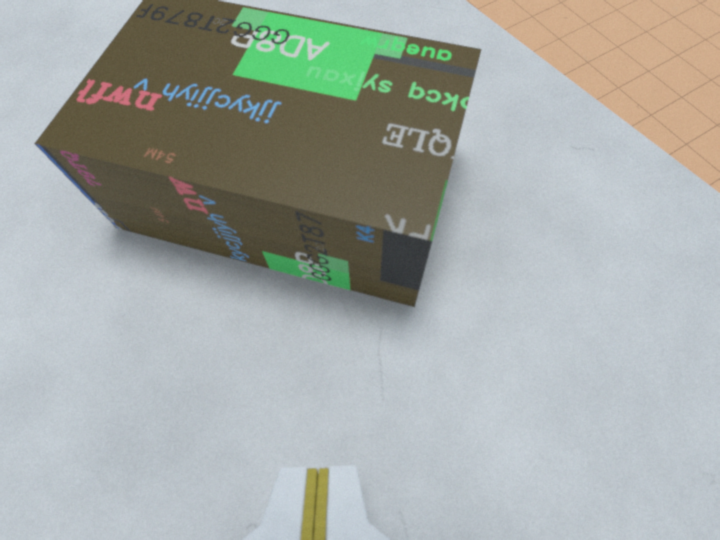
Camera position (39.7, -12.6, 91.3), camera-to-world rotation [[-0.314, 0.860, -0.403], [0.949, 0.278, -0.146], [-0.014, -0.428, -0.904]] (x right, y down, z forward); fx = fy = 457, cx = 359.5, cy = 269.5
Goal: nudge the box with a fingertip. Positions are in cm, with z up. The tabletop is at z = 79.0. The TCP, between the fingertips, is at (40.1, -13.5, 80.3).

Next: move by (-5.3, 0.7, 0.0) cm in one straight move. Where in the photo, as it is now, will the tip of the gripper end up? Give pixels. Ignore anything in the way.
(417, 288)

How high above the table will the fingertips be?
1.3 cm

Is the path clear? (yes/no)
no
